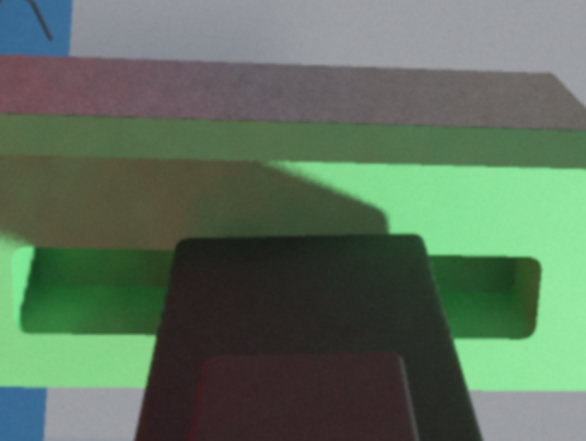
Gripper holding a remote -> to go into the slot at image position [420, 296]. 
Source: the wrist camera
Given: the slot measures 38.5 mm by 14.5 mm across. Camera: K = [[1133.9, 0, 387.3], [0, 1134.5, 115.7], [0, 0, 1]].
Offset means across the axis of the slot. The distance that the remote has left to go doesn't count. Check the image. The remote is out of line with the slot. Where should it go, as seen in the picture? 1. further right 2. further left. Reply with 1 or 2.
1

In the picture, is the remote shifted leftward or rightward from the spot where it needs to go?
It's shifted leftward.

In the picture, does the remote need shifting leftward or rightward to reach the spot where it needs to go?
It needs shifting rightward.

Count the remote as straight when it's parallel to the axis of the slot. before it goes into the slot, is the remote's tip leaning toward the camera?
yes

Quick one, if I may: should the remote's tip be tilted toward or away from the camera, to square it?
Away

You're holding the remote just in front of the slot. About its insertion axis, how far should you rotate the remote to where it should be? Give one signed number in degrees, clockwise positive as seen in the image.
+2.3°

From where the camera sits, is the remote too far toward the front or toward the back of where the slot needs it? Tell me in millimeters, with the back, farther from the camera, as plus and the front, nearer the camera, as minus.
-8.2 mm
